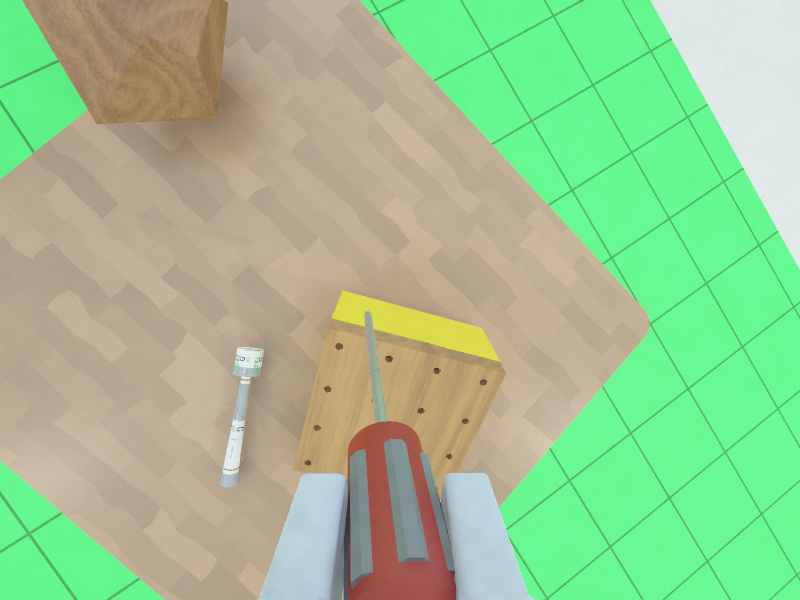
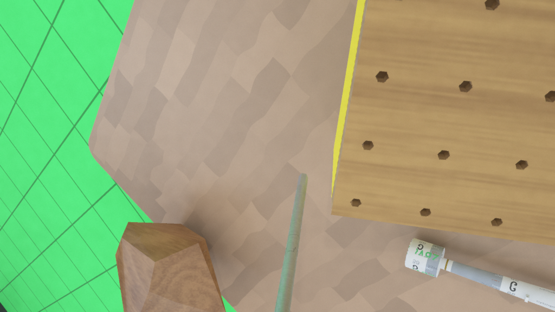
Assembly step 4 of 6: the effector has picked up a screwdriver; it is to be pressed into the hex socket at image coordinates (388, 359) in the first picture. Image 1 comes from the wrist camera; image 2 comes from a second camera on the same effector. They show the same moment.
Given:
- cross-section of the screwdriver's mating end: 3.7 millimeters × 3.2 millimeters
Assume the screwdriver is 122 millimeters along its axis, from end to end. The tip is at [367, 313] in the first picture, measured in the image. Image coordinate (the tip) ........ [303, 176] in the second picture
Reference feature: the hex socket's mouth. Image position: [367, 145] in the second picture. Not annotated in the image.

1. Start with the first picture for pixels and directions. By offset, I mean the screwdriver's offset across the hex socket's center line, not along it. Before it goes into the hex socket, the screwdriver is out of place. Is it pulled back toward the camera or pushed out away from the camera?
Pulled back

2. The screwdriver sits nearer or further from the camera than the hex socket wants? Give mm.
Nearer, 24.8 mm.

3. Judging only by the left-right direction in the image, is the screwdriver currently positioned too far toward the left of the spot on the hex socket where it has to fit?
Yes

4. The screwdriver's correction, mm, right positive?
12.6 mm

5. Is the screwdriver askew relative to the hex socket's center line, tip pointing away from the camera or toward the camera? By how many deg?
Toward, 1°

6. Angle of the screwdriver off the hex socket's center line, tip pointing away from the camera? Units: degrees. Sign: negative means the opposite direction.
-1

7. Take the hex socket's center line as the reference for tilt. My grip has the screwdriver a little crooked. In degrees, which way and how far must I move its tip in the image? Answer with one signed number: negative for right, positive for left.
-7°

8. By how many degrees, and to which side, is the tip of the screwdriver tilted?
7° to the left
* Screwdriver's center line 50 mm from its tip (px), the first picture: [375, 374]
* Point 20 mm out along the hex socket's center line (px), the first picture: [388, 381]
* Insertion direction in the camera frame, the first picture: [-0.02, -0.37, 0.93]
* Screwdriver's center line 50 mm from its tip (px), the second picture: [291, 255]
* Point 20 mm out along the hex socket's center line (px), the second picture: [370, 175]
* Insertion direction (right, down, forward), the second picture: [0.13, -0.51, 0.85]
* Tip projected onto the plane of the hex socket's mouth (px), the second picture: [303, 176]
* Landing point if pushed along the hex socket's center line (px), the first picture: [367, 313]
